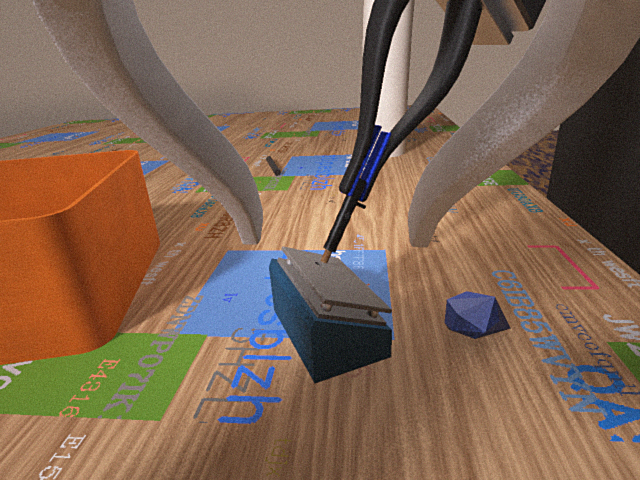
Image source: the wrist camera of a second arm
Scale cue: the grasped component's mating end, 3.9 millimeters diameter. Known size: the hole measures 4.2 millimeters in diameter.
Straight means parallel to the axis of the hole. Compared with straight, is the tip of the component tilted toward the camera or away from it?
The tip is tilted 9° toward the camera.
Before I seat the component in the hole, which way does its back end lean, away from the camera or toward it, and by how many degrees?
Away from the camera, by 9 degrees.
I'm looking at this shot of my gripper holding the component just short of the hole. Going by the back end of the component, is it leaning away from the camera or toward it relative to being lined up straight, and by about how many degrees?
Away from the camera, 9°
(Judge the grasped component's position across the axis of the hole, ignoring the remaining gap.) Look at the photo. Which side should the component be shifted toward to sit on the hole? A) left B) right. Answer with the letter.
A
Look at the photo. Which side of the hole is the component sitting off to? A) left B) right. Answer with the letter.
B
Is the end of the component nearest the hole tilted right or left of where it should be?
left
